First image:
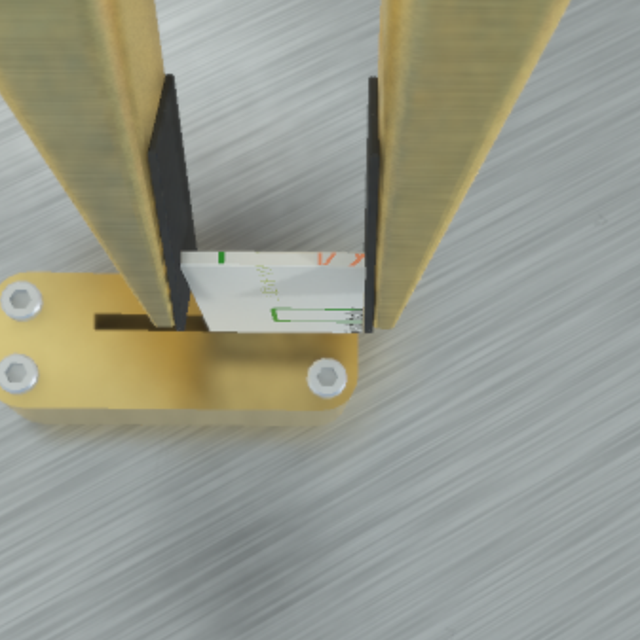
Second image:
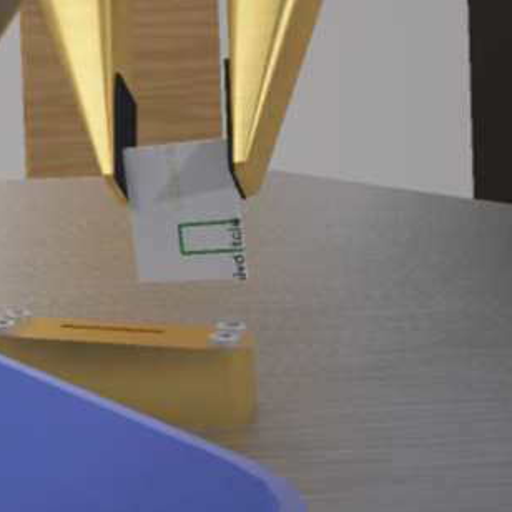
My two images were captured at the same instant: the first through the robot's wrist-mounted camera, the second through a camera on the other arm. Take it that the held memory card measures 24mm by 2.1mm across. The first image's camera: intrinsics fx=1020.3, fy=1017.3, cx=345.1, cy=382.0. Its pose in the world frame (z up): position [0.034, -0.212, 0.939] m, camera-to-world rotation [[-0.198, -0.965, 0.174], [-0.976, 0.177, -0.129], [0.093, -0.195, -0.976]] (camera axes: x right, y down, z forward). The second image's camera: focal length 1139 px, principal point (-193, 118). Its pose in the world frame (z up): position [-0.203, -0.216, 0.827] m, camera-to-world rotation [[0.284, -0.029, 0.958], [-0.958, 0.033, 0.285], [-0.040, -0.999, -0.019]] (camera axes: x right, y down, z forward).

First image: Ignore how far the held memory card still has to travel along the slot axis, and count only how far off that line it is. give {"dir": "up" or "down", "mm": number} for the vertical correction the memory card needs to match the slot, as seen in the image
{"dir": "up", "mm": 3.4}
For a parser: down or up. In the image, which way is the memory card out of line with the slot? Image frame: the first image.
down
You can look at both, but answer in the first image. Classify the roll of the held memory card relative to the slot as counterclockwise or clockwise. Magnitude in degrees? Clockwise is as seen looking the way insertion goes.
Clockwise, 1°
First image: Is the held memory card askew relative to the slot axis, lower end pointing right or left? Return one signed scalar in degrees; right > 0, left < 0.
+5
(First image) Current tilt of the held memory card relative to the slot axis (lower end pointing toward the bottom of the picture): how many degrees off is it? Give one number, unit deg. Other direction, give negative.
+1
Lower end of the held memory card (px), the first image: (286, 326)
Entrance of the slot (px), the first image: (167, 322)
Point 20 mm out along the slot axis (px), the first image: (157, 289)
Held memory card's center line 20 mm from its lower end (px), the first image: (278, 287)
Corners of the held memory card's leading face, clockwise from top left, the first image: (211, 319), (361, 320), (361, 333), (210, 331)
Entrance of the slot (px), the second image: (111, 328)
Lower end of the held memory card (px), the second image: (192, 281)
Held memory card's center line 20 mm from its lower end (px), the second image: (181, 194)
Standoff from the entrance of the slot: 13.0 mm
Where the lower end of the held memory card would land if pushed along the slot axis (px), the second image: (194, 337)
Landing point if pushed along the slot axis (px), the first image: (283, 345)
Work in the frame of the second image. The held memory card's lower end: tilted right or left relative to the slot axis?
Right
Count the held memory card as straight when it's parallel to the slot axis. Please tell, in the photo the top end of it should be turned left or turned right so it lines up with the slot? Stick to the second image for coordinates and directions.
right
